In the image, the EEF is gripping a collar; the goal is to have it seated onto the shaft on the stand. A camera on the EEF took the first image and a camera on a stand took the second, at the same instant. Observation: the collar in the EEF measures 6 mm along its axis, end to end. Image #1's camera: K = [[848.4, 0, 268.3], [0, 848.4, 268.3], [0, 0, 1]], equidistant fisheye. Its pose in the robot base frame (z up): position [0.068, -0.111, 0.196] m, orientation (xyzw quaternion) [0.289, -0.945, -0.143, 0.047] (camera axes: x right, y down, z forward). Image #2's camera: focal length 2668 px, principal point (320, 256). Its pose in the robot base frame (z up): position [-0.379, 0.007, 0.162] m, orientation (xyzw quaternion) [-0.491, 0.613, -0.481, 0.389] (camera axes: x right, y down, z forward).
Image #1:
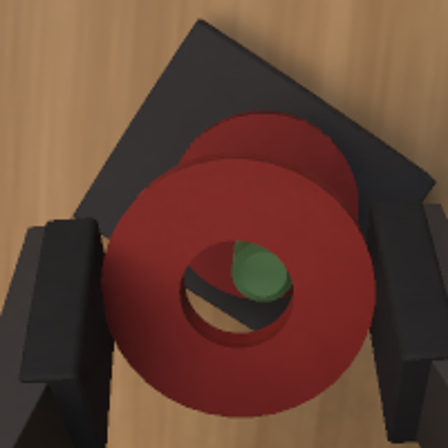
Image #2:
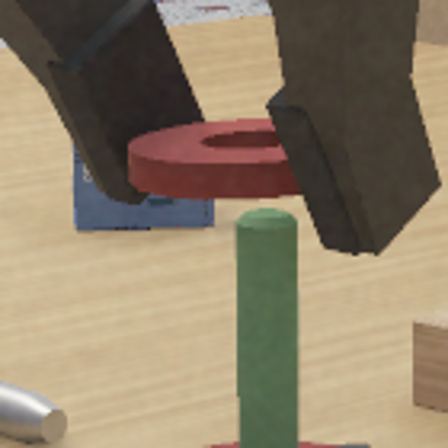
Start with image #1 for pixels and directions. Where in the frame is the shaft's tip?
(263, 274)

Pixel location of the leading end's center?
(239, 282)

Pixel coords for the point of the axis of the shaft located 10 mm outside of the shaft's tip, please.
(263, 294)

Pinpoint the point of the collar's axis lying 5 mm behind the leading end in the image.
(237, 293)

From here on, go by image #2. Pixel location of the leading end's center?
(253, 174)

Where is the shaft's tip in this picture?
(266, 213)

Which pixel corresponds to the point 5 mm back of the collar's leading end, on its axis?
(251, 145)

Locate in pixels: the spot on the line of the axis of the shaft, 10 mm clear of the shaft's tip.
(266, 154)

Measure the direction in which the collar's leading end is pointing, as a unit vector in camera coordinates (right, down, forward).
[0.05, 0.97, 0.22]

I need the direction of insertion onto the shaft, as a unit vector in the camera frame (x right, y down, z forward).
[0.00, 0.97, 0.24]

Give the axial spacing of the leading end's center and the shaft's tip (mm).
6

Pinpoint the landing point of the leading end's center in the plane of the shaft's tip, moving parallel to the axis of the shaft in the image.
(253, 209)

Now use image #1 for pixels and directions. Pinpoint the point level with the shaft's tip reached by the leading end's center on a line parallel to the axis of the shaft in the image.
(240, 270)

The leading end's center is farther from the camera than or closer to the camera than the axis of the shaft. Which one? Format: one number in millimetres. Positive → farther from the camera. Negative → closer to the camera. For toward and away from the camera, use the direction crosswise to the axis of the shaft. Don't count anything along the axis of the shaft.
0

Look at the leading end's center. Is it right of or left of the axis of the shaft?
Left
